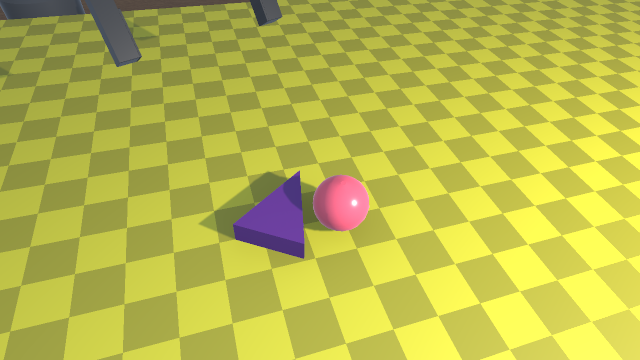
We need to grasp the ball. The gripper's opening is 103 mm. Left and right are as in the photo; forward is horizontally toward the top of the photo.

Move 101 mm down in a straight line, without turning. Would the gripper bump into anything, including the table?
Yes.
